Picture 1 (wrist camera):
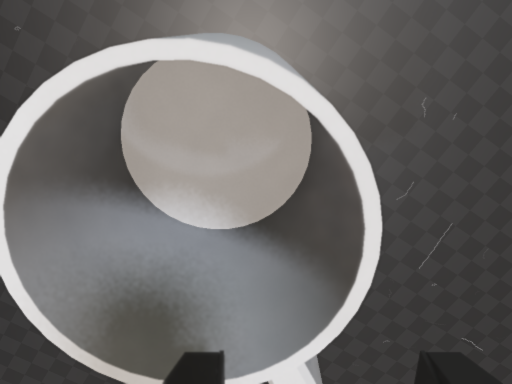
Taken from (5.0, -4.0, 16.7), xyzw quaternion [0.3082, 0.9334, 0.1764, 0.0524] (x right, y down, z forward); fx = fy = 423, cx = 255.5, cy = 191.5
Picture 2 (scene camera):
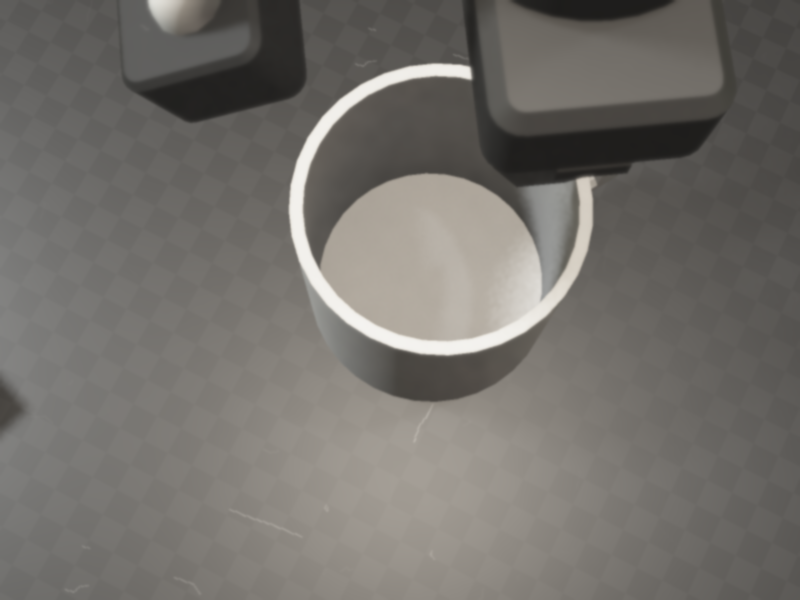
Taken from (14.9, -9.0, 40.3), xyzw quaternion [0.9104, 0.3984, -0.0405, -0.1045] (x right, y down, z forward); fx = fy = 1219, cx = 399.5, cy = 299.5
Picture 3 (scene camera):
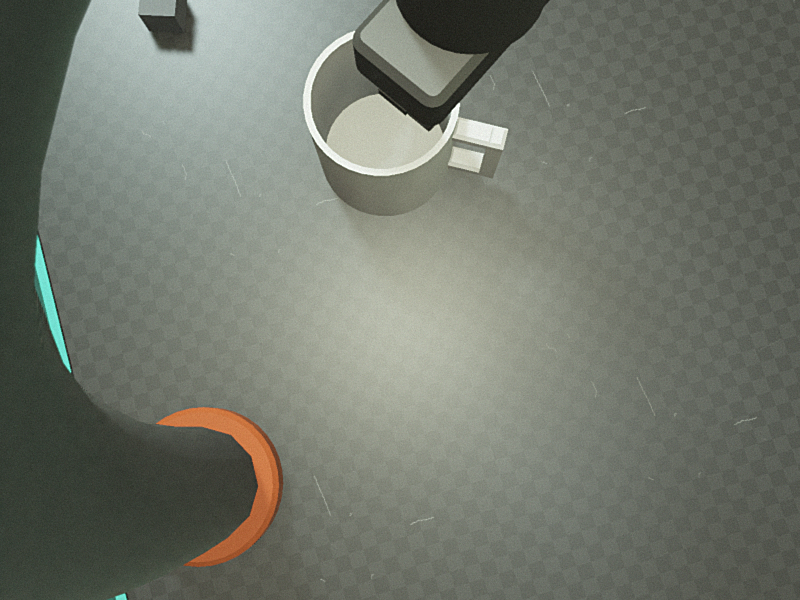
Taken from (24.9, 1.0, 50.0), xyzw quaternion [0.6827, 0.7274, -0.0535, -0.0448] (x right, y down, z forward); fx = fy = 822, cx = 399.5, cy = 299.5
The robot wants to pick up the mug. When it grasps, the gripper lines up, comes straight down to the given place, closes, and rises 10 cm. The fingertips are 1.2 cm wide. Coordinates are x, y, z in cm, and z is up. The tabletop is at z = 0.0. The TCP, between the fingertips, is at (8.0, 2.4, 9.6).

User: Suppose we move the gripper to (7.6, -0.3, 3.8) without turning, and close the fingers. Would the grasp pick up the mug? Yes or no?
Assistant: No
